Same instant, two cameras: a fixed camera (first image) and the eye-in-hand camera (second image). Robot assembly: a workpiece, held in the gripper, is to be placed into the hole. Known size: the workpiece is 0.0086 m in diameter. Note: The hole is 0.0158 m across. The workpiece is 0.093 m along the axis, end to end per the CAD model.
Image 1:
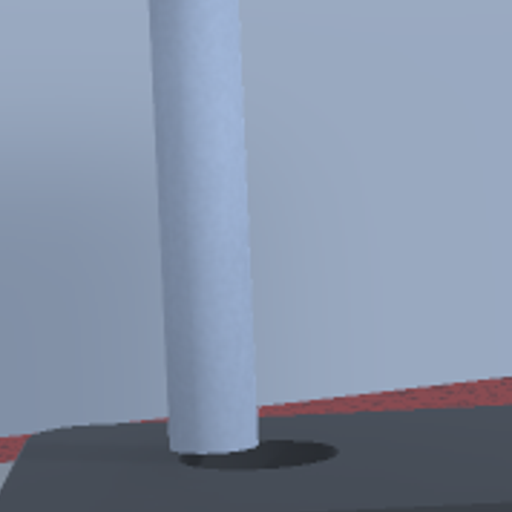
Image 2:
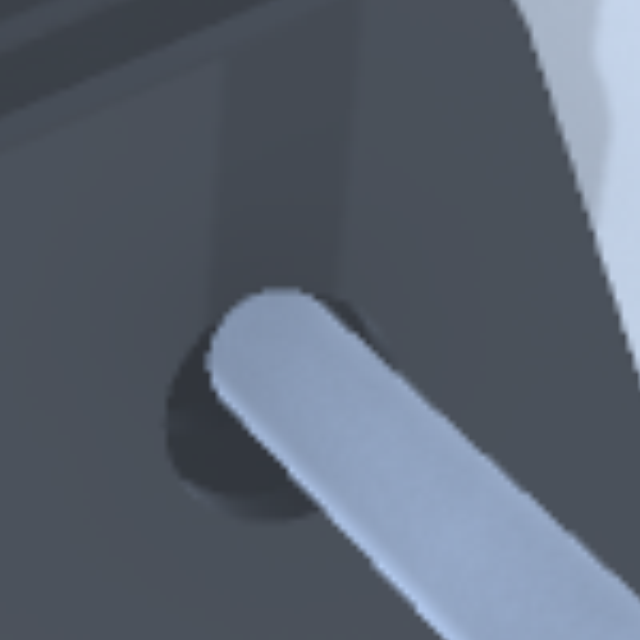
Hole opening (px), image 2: (283, 408)
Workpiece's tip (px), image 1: (213, 445)
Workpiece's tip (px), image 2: (274, 354)

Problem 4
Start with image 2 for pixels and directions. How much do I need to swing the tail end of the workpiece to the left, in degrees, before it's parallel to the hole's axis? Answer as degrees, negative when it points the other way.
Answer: 0
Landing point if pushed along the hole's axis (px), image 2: (268, 348)
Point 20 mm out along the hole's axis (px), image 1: (249, 250)
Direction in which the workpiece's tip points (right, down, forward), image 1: [0.04, 1.00, 0.08]

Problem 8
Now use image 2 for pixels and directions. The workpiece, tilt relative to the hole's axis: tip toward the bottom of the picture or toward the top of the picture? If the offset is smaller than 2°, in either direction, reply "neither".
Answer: neither

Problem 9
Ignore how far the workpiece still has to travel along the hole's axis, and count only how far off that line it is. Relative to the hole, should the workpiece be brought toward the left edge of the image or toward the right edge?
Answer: It should be brought toward the right edge.

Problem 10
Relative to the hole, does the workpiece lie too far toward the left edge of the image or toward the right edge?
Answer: It lies too far toward the left edge.

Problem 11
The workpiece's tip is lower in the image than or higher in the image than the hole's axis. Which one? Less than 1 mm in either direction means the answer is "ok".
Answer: Higher

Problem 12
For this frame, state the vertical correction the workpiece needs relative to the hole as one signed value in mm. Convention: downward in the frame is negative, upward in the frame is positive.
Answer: -4.3 mm
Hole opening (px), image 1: (258, 454)
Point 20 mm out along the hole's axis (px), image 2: (397, 525)
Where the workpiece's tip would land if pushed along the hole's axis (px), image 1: (214, 456)

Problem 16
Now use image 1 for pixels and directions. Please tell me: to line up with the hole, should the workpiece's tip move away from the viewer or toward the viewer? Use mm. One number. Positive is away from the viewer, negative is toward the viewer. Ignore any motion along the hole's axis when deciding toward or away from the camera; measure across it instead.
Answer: -0.5

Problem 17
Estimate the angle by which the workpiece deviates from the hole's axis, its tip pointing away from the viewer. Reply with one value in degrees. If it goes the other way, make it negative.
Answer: 0
